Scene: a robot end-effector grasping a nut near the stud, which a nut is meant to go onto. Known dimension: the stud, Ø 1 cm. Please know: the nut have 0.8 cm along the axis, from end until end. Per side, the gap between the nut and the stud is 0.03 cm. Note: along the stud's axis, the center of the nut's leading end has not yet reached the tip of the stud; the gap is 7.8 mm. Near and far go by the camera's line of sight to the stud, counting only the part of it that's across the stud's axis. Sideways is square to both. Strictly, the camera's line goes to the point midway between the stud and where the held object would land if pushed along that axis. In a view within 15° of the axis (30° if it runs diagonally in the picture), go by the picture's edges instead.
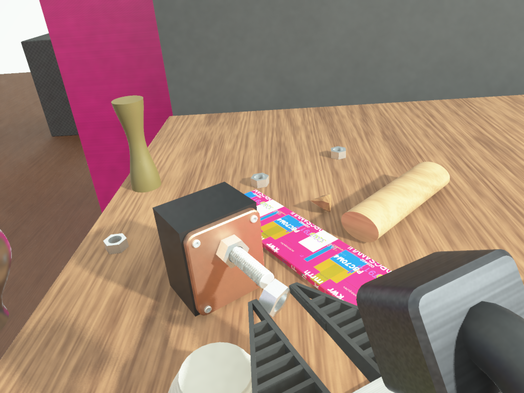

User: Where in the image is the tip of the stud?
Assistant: [267, 281]
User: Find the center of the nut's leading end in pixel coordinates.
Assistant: [267, 293]
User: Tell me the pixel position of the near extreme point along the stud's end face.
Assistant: [262, 277]
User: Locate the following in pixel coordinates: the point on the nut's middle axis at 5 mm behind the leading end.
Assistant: [275, 298]
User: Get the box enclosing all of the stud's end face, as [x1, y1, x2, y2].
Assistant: [259, 273, 274, 289]
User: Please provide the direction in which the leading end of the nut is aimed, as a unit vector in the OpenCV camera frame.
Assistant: [-0.78, -0.45, 0.44]
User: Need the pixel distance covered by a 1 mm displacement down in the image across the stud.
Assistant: 1.9
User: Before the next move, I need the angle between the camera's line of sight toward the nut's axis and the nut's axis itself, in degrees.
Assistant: 72°
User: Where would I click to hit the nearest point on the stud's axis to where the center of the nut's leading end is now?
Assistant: [276, 288]
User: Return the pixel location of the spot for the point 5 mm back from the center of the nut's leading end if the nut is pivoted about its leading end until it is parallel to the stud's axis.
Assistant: [273, 298]
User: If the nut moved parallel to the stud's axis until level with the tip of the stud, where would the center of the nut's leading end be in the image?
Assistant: [258, 285]
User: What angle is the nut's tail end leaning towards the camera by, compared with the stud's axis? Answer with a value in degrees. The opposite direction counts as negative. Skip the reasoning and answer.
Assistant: -21
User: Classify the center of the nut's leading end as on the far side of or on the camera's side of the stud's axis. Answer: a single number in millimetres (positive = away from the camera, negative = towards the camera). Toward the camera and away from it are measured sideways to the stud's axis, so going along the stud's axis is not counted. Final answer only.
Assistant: -3
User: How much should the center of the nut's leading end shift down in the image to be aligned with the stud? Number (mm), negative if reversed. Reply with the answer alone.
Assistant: -5
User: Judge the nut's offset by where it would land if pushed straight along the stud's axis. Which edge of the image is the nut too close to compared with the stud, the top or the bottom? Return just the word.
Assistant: bottom
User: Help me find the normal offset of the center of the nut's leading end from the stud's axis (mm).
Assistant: 6 mm
